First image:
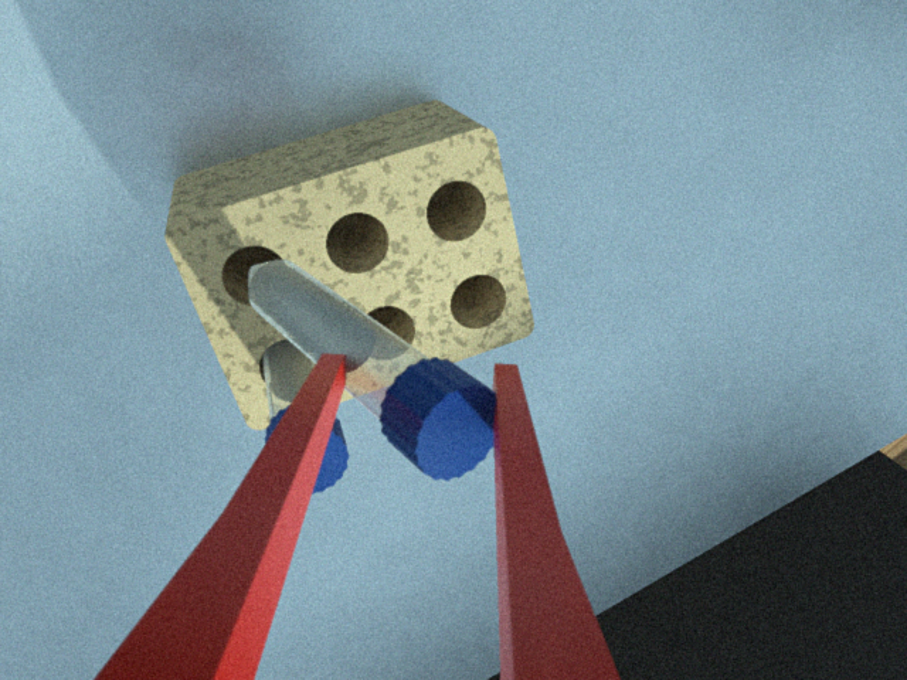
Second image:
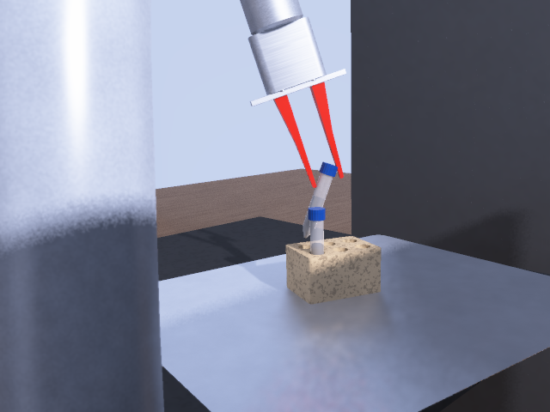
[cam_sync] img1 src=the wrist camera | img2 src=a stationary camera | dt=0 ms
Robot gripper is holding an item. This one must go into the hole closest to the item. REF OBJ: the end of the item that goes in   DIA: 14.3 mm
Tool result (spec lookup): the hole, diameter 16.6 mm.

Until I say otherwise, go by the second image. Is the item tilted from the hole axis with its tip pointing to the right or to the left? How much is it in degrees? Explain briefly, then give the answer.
Tip at (305, 237)
50 mm back along its center line: (319, 195)
If it were straight, that would be at (304, 193)
The difference has a component of 15.5 px to the right
At about 0.92 px/mm, that's 15.5 / 0.92 = 16.8 mm
Its tail end leans asin(16.8 / 50) = 20° that way, so its tip points to the left
So: Left, 20°
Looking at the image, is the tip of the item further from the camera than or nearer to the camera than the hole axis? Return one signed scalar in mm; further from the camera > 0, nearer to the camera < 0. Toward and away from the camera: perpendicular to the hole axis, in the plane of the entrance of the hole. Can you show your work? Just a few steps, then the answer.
The second image: tip at (305, 237), hole at (305, 246)
The first image: tip at (255, 271), hole at (255, 276)
Let g be the gap along the axis, d the offset away from the second image's camera, and s the offset to the right in the second image
s ≈ -0.7 mm
In the second image it looks 9.9 mm out along the axis: 0.97 g + 0.26 d = 9.9
In the first image it looks -1.1 mm out along the axis: 0.34 g - 0.92 d + 0.21 s = -1.1
Solving: g = 9.0 mm, d = 4.4 mm
So: +4.4
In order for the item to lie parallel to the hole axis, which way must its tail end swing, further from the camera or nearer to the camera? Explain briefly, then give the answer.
If it were straight, the item would be seen about 76° from end-on
It's seen about 79° from end-on
Its tail end leans 79 - 76 = 3° further from the camera, so its tip points nearer to the camera
So: Nearer
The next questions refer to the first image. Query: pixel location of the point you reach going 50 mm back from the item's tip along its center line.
(355, 350)
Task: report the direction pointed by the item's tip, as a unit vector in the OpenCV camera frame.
[-0.58, -0.38, 0.72]
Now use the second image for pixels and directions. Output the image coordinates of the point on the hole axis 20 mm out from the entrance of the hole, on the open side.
(305, 229)
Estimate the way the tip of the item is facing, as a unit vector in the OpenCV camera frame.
[-0.31, 0.94, 0.15]
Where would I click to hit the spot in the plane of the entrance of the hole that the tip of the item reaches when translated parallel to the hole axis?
(305, 245)
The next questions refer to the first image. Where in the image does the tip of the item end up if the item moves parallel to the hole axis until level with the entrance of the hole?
(254, 259)
